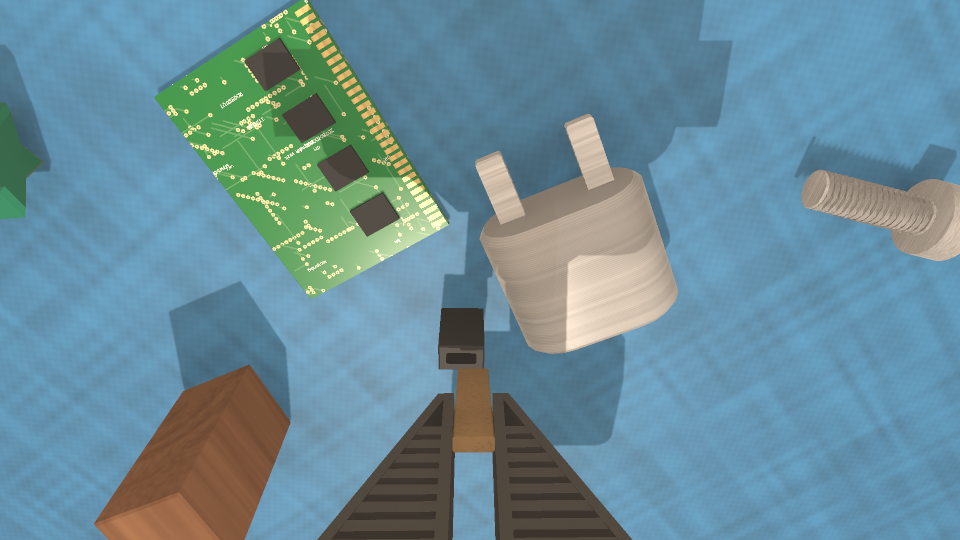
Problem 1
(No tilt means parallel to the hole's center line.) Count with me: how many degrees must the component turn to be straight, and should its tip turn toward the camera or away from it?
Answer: 19 degrees, toward the camera.
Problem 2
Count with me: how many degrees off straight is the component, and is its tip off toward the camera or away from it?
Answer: 19 degrees, away from the camera.
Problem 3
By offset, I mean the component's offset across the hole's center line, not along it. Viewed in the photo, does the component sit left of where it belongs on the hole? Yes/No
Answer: No
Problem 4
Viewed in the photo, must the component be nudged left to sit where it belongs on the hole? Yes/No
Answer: Yes
